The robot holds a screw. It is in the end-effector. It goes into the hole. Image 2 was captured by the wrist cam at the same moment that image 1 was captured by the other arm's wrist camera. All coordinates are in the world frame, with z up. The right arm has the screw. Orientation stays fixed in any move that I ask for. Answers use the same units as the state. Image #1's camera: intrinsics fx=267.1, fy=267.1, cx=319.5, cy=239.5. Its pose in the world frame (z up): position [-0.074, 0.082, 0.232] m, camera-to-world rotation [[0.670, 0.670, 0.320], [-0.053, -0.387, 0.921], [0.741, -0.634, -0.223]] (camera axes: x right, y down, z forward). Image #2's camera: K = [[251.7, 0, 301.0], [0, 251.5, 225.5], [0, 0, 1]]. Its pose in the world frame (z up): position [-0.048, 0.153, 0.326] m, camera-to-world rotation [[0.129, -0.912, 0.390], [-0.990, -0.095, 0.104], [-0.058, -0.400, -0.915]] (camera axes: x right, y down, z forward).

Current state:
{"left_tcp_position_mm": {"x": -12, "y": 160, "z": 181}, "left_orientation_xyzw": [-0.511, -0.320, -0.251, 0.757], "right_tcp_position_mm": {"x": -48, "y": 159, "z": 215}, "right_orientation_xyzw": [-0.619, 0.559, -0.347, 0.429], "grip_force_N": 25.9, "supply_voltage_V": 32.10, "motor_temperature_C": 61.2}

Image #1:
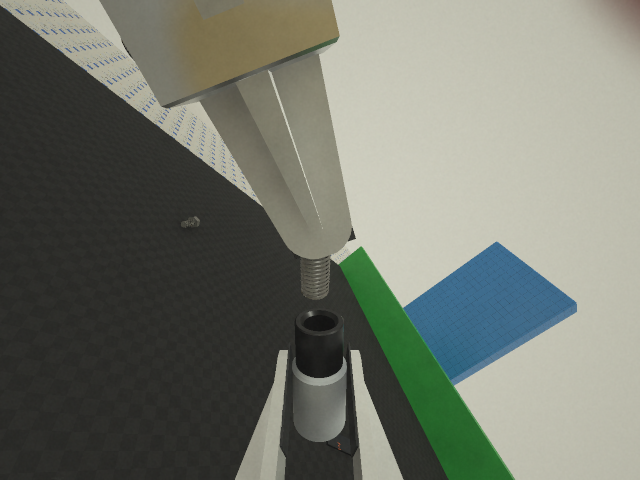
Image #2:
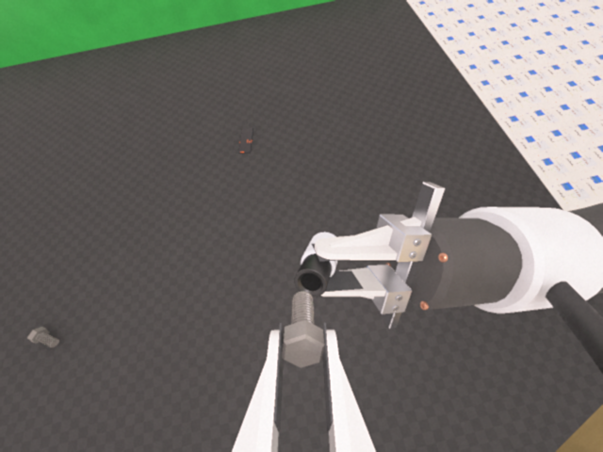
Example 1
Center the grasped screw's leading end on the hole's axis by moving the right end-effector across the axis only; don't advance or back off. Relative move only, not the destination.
{"x": 1, "y": -1, "z": 1}
